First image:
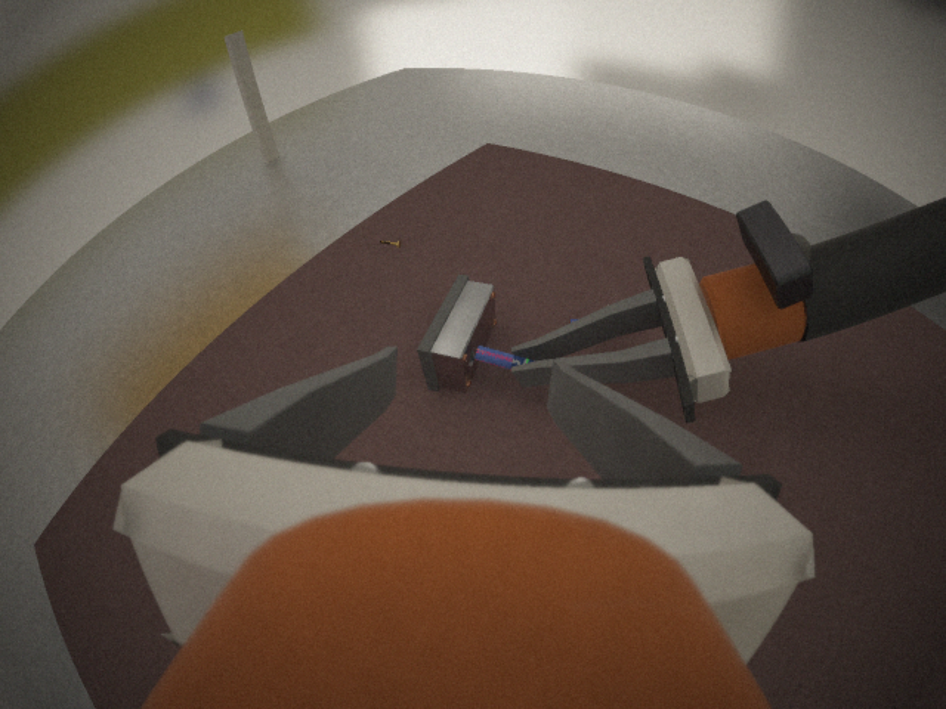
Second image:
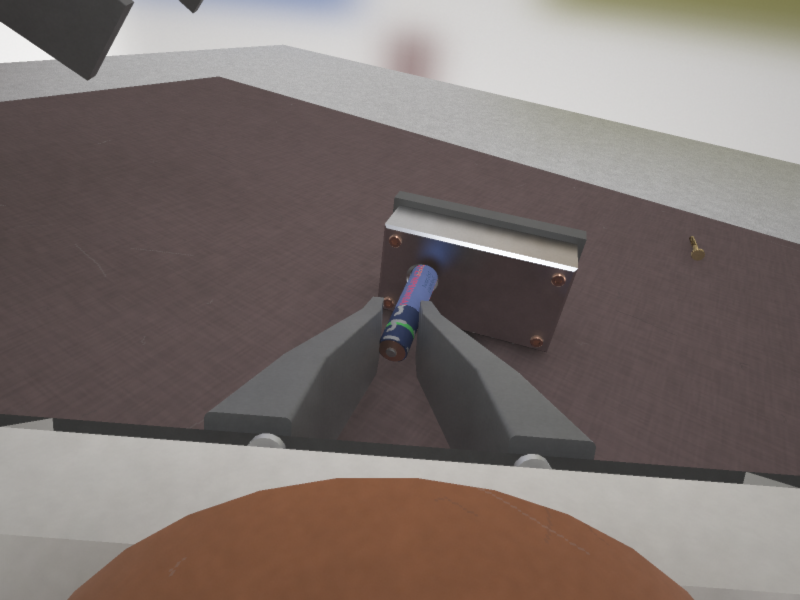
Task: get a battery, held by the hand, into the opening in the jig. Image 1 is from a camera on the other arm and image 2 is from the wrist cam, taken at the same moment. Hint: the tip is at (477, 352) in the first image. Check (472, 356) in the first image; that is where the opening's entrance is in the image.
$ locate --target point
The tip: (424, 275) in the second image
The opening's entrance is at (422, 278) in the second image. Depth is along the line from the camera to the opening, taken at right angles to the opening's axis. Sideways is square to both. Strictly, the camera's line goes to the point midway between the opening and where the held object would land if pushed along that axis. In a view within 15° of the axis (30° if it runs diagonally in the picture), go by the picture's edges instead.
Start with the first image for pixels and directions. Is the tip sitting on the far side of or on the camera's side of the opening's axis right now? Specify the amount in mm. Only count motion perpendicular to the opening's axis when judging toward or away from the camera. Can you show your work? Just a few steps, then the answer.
The first image: tip at (477, 352), opening at (472, 356)
The second image: tip at (424, 275), opening at (422, 278)
Let g be the gap along the axis, d the offset away from the first image's camera, and s the offset downward in the first image
s ≈ -3.7 mm
In the first image it looks 2.6 mm out along the axis: 0.97 g + 0.26 d = 2.6
In the second image it looks 0.4 mm across the axis (right is positive): 0.8 d - 0.61 s = 0.4
Solving: g = 3.3 mm, d = -2.3 mm
Final answer: camera's side, 2.3 mm
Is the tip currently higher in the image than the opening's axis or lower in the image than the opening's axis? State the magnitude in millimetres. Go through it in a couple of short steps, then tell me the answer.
Tip at (477, 352), opening at (472, 356)
Gap along the axis ≈ 3.3 mm
Pushed straight in, it lands at (472, 351)
Its miss has a component of 5.1 px up in the image
Scale that way ≈ 1.41 px/mm
Offset = 5.1 / 1.41 = 3.6 mm
Final answer: higher, 3.6 mm
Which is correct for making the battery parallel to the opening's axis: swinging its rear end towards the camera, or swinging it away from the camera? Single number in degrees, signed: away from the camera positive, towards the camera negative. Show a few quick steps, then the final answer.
If it were straight, the battery would be seen about 75° from end-on
It's seen about 80° from end-on
Its rear end leans 80 - 75 = 5° away from the camera, so its tip points towards the camera
Final answer: -5
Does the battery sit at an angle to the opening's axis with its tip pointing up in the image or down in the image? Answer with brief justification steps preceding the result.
Tip at (477, 352)
30 mm back along its center line: (518, 364)
If it were straight, that would be at (518, 361)
The difference has a component of 2.5 px down in the image
At about 1.44 px/mm, that's 2.5 / 1.44 = 1.7 mm
Its rear end leans asin(1.7 / 30) = 3° that way, so its tip points up in the image
Final answer: up
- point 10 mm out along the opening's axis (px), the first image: (485, 359)
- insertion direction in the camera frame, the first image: [-0.94, -0.20, 0.26]
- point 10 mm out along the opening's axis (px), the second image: (415, 291)
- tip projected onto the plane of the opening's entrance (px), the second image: (426, 271)
